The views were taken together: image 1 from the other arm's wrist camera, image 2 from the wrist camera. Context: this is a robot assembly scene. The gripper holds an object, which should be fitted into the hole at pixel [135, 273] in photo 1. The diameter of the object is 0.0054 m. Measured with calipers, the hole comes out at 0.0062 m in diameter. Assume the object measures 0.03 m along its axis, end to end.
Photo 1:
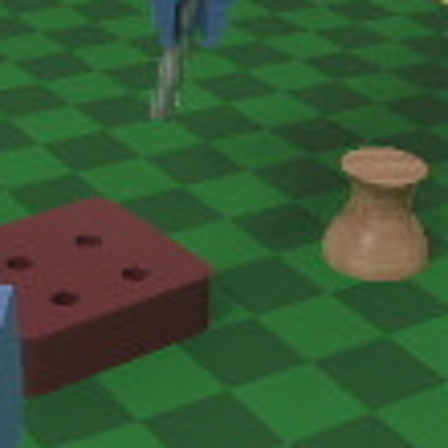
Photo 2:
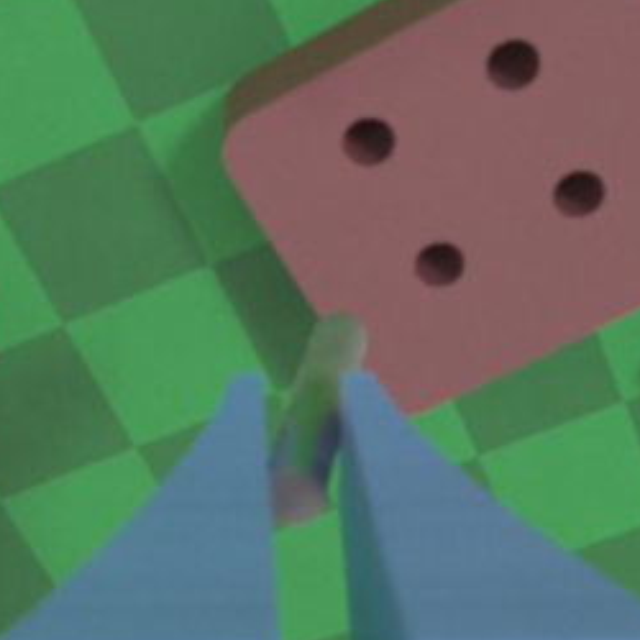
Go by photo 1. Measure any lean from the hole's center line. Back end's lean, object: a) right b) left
a
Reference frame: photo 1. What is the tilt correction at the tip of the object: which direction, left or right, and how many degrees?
Right, 12°
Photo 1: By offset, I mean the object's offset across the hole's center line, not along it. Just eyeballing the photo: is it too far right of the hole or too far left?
It's too far right.
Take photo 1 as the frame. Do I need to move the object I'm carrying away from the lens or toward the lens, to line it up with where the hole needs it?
I need to move it toward the lens.
